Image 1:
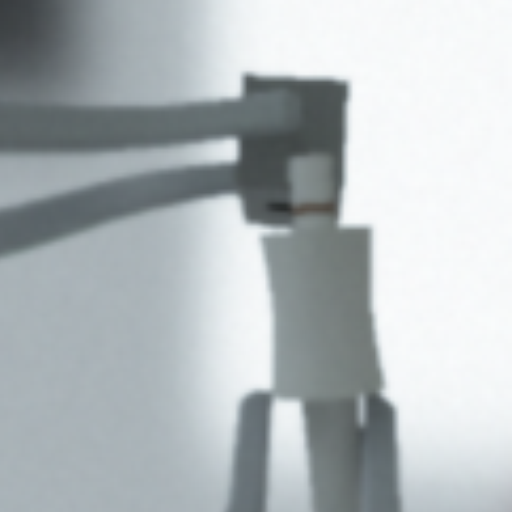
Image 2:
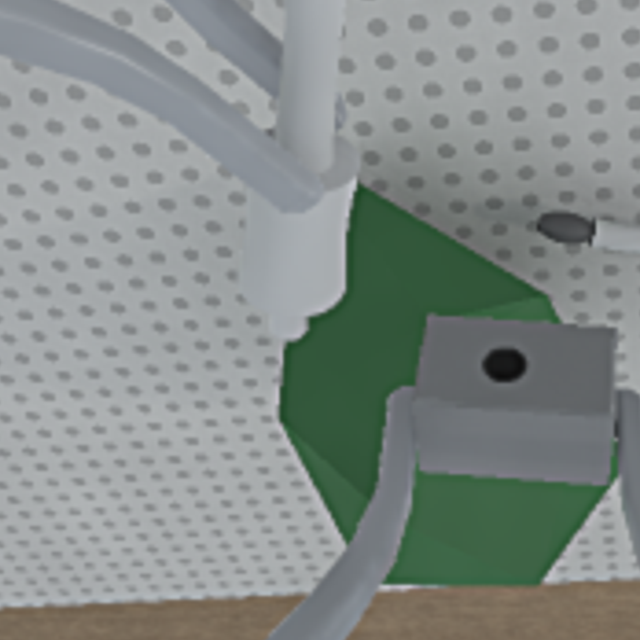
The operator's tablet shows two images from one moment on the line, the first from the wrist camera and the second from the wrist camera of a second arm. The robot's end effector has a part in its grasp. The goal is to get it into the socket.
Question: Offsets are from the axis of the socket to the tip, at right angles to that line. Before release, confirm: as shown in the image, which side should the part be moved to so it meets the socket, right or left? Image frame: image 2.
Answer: Right
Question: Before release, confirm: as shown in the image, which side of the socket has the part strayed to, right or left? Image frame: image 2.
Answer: Left
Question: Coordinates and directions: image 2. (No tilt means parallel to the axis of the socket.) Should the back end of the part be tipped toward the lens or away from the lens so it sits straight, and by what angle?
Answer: Toward the lens, 5°
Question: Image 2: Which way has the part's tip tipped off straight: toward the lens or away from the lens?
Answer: Toward the lens, by 5°.
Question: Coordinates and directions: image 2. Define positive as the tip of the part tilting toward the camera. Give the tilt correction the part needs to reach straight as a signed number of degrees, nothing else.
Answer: -5
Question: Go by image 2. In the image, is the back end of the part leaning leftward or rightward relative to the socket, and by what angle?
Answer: Rightward, 12°
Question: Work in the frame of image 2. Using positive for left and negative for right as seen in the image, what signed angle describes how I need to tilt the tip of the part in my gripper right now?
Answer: -12°
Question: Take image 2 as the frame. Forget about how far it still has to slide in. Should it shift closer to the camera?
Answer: Yes
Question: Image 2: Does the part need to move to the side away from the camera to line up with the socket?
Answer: No
